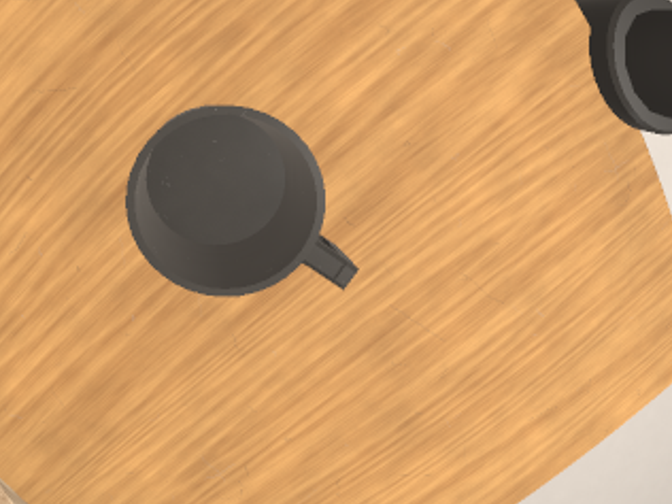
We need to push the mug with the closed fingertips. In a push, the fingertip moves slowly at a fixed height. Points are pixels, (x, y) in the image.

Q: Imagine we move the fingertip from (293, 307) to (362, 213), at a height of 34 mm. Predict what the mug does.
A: It slides, and turns counterclockwise by about 35° (seen from above).
